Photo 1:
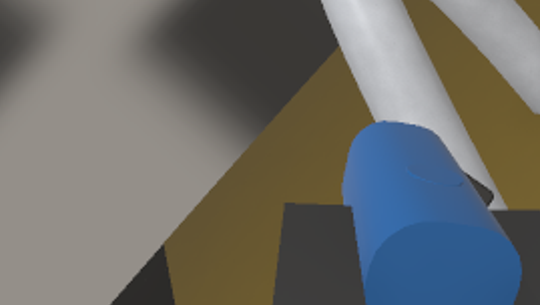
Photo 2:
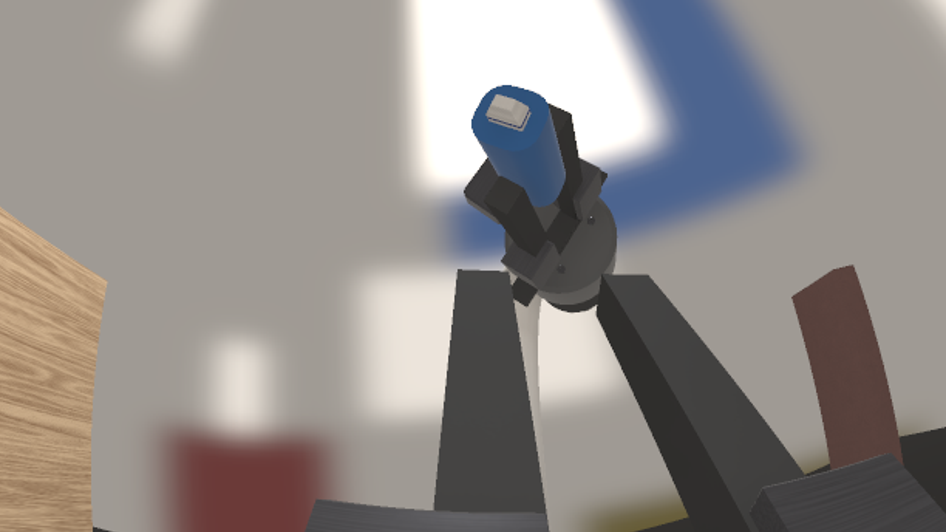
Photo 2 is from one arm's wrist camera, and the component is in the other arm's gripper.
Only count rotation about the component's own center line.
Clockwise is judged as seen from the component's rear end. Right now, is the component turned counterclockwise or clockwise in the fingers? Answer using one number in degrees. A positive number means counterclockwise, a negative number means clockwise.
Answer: -8

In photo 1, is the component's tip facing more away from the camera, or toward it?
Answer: Away

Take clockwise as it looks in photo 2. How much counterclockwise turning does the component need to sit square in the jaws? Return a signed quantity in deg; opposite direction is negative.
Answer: -8

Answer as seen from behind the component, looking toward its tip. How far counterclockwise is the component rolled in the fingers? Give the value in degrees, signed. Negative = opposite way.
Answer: -8
